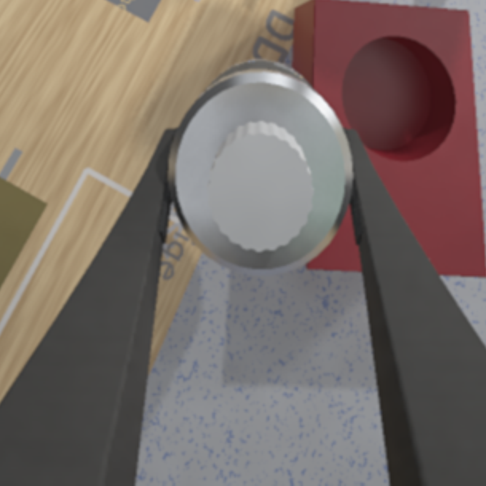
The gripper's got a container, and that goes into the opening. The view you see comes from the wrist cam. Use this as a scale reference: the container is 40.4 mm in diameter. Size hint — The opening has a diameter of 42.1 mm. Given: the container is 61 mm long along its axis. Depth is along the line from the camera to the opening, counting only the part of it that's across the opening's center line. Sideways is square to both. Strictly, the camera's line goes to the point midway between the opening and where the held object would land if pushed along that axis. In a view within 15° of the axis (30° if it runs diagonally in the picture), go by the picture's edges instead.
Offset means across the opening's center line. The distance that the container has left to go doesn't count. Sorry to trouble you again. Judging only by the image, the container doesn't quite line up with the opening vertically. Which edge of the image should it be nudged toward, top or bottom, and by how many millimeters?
Top, 27.2 mm
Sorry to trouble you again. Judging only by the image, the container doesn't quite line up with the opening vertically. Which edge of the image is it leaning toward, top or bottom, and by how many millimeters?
Bottom, 27.2 mm
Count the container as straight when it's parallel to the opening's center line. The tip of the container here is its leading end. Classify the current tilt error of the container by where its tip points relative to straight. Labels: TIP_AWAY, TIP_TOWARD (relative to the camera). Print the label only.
TIP_AWAY
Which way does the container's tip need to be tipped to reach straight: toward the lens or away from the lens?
Toward the lens, by 4°.
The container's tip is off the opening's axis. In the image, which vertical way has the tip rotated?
Up
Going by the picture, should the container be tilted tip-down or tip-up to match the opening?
tip-down
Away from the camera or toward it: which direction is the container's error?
Toward the camera.
